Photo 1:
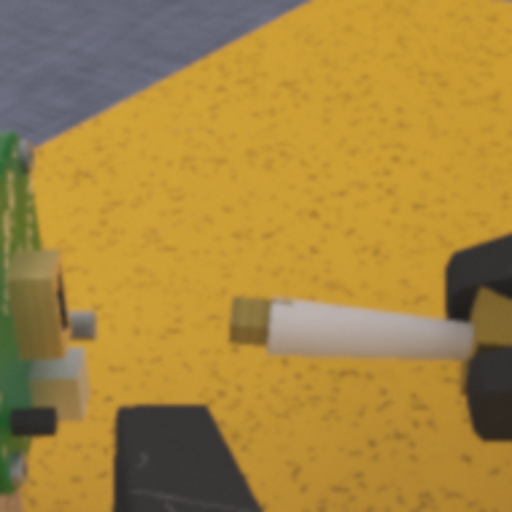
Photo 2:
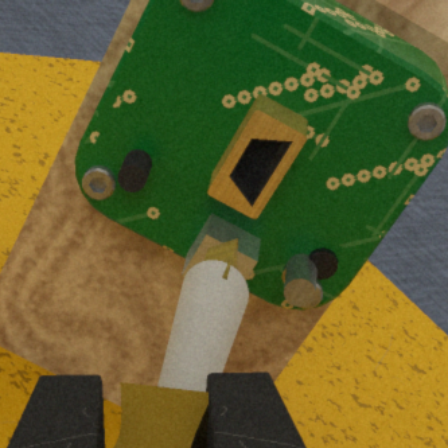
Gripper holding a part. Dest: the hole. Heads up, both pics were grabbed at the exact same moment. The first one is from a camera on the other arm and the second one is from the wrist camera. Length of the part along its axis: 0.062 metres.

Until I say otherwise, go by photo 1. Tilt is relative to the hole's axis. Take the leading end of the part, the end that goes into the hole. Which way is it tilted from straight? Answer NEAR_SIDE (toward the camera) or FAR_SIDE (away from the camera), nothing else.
NEAR_SIDE

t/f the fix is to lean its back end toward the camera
true

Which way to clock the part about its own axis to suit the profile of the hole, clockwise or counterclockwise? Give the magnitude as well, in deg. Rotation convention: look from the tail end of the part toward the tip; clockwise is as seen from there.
28° clockwise

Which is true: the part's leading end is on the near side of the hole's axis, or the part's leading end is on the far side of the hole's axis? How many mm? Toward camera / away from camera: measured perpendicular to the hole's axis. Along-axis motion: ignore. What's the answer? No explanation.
2 mm to the far side

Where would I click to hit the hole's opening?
[62, 304]

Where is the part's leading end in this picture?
[229, 323]

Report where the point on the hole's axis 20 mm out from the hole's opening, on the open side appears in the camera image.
[193, 298]

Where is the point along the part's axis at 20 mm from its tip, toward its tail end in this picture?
[365, 333]

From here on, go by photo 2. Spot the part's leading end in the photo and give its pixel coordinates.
[223, 266]

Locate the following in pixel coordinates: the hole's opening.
[256, 166]

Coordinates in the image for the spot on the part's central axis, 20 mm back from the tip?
[194, 361]

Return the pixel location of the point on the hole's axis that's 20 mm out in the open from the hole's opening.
[246, 225]

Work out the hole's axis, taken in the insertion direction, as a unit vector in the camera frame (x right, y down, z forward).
[0.16, -0.57, 0.81]

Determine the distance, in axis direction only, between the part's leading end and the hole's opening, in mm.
25

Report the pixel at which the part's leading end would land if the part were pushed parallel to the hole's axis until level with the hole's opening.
[238, 188]

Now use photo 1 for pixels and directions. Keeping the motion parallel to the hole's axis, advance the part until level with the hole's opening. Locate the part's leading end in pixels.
[65, 330]
